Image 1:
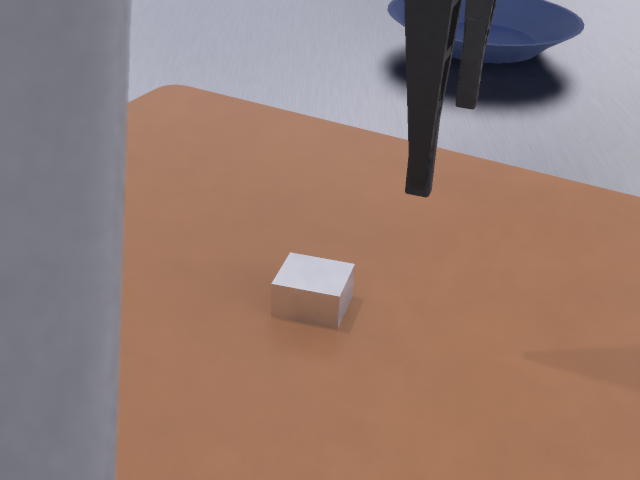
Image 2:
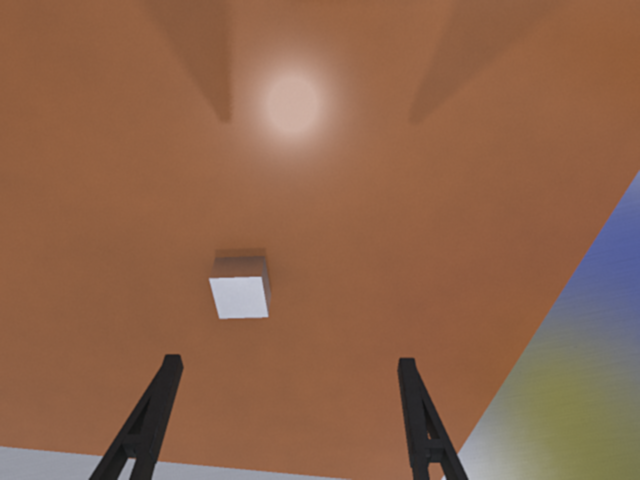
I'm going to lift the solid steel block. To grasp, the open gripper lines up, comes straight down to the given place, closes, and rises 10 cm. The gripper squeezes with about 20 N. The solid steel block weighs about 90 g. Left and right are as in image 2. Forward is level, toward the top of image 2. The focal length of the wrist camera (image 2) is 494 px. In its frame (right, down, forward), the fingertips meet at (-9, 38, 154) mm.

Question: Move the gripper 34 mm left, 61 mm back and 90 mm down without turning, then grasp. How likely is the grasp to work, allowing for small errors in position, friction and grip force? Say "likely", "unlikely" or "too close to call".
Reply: likely
